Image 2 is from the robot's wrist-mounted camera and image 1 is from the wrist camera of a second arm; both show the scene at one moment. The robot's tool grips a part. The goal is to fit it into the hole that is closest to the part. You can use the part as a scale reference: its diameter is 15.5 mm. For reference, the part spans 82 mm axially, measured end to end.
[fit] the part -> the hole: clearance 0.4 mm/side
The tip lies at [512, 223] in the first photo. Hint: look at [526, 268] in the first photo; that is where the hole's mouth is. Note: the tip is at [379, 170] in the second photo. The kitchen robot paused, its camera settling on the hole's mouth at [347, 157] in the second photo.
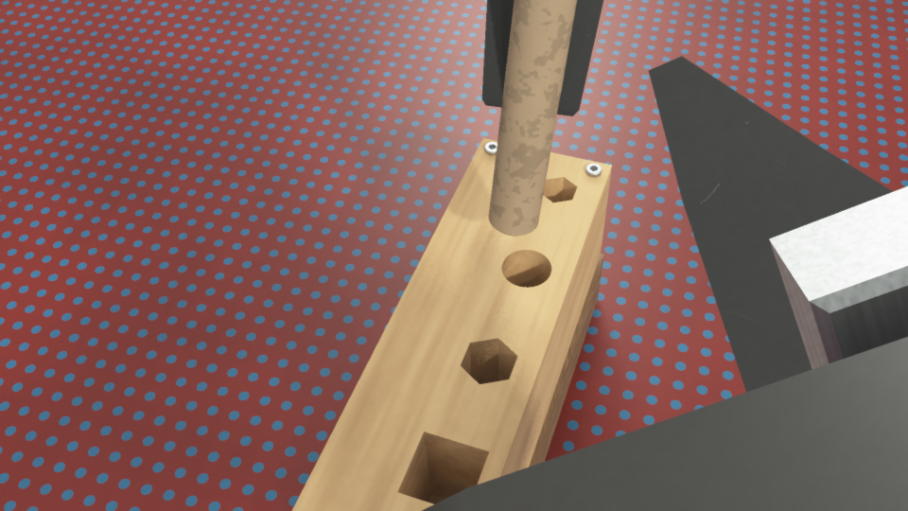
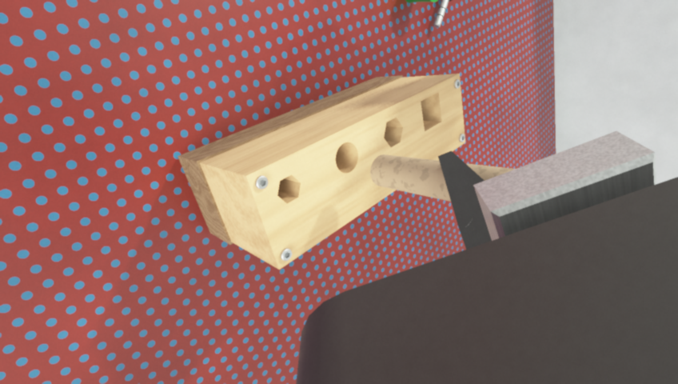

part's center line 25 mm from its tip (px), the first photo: [522, 159]
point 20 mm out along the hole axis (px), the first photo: [528, 226]
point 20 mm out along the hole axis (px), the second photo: [375, 162]
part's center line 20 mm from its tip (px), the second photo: [409, 174]
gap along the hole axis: 20.8 mm
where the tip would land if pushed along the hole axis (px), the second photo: [350, 165]
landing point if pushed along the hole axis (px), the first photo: [512, 267]
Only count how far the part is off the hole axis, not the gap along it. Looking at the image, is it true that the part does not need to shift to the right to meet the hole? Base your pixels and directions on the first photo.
No
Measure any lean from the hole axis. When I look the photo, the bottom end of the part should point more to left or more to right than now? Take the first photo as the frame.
right
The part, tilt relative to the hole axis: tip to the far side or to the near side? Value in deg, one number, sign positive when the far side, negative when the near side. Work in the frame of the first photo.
-5
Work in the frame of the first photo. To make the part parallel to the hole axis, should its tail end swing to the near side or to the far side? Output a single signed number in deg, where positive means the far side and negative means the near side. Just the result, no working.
-5
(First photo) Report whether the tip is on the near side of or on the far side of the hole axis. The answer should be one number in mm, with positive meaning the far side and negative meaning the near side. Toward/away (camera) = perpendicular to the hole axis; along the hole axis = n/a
0.2
